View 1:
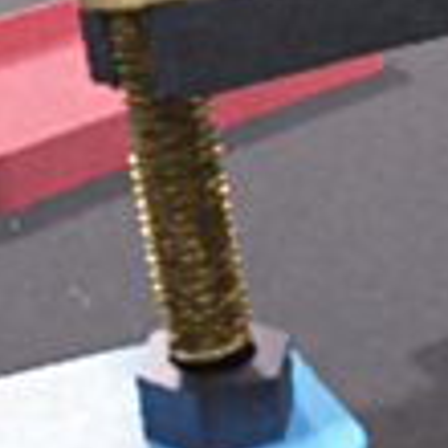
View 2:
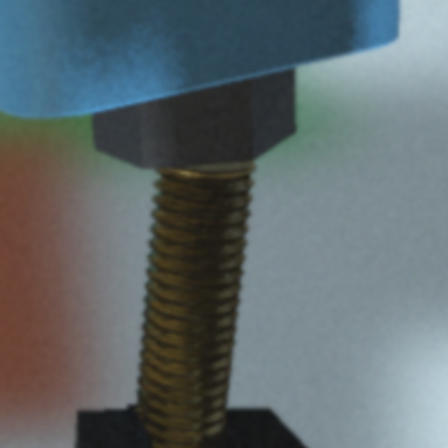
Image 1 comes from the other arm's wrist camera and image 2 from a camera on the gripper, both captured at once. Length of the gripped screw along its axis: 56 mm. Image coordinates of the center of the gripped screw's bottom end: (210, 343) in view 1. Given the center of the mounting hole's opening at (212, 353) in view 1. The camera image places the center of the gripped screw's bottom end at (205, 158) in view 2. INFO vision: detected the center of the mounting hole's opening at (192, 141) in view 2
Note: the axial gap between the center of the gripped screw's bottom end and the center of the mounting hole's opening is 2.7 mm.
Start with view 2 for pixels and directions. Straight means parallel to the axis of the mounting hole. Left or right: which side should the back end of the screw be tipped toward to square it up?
Right
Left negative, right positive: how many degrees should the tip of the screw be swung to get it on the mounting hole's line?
-8°
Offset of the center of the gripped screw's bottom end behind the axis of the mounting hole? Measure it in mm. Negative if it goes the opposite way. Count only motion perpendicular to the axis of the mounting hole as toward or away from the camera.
2
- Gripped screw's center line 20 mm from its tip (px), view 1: (184, 201)
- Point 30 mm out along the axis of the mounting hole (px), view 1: (193, 146)
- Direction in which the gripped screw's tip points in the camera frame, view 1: [0.09, 0.91, 0.41]
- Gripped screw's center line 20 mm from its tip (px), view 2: (190, 311)
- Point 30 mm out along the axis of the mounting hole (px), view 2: (203, 368)
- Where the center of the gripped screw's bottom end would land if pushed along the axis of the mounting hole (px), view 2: (204, 136)
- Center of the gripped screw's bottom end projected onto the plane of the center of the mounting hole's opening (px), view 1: (212, 361)
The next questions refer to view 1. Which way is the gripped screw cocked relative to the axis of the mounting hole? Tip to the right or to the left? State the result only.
Right
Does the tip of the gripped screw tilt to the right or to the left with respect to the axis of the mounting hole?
Right
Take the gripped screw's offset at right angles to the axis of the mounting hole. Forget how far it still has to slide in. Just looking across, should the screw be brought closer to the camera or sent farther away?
farther away
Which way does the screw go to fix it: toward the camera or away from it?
Away from the camera, 2 mm.
